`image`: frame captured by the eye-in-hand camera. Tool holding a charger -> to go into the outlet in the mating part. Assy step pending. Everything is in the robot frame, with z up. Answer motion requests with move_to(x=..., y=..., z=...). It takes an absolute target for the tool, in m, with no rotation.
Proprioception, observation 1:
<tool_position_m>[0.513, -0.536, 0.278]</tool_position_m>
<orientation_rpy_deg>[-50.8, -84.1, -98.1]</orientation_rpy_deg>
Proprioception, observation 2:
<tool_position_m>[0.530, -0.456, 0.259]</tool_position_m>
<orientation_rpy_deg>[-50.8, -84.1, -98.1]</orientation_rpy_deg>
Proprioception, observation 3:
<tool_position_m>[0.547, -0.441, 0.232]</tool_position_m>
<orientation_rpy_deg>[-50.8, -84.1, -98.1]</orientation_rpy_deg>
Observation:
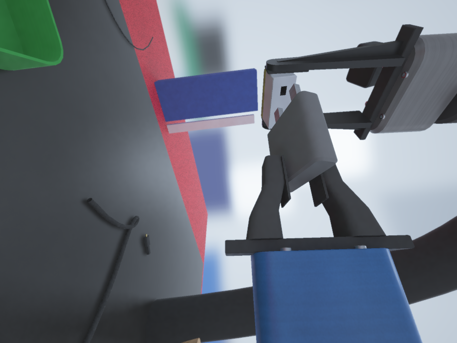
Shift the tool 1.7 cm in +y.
move_to(x=0.547, y=-0.424, z=0.232)
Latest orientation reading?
[-50.8, -84.1, -98.1]
